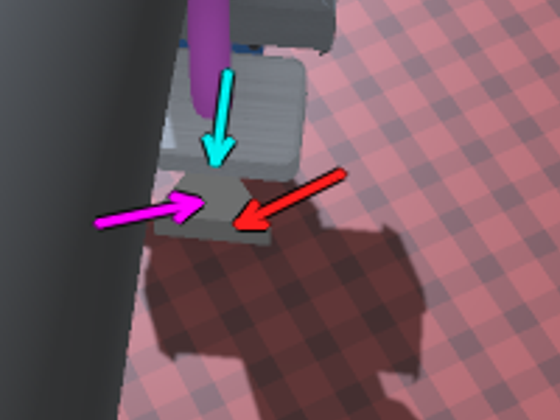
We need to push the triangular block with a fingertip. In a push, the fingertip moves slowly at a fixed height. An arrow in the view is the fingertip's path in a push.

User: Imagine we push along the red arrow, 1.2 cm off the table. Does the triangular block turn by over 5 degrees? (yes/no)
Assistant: yes
